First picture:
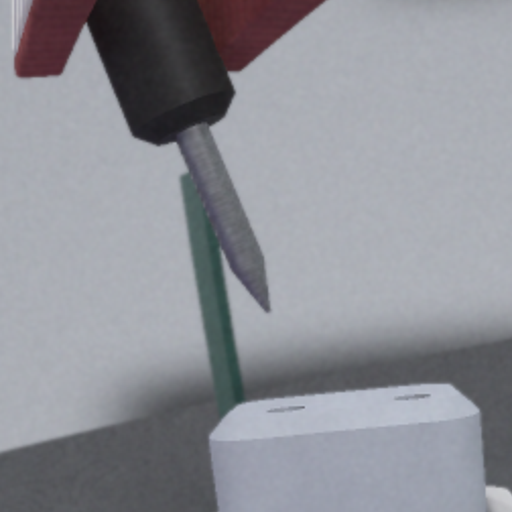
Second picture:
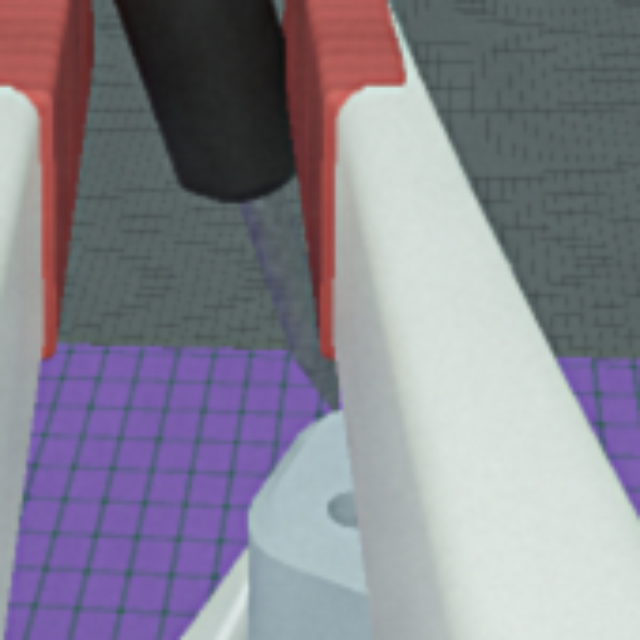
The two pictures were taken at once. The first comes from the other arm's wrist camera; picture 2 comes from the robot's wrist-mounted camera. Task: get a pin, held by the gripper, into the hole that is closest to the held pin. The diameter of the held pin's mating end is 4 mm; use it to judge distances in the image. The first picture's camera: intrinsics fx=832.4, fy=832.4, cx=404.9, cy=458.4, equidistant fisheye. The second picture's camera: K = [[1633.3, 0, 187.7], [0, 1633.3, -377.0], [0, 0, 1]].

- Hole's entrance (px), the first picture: (286, 409)
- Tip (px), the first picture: (268, 312)
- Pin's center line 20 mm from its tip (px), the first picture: (198, 148)
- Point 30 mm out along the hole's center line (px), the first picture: (261, 154)
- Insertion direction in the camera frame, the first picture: [0.09, 0.98, 0.19]
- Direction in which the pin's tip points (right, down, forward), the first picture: [0.37, 0.88, 0.31]
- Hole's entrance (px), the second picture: (352, 509)
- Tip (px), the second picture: (335, 410)
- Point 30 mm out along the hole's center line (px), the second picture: (359, 192)
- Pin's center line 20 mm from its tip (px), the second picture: (262, 200)
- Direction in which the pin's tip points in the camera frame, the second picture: [0.32, 0.94, 0.14]
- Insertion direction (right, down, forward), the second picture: [0.00, 0.99, 0.17]
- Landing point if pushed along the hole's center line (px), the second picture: (333, 531)
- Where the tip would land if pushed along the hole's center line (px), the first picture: (279, 413)
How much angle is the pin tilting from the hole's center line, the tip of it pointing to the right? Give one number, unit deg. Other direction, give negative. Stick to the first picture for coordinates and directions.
+18
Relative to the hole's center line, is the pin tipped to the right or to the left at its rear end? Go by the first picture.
Left
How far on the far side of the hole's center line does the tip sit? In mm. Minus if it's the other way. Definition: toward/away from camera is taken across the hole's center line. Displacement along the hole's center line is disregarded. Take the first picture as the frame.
-3
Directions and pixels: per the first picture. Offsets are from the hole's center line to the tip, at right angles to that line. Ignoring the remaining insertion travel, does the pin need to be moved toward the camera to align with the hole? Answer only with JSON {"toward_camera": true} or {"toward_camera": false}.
{"toward_camera": false}
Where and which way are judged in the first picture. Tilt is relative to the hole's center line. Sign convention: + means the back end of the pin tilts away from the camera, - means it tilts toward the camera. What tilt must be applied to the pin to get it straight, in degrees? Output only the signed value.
+6
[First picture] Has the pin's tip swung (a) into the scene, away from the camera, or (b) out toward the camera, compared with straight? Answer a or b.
a
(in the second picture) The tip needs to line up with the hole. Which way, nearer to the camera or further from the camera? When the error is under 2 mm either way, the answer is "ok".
Further
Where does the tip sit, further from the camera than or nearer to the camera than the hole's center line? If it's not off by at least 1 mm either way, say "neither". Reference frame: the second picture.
Nearer
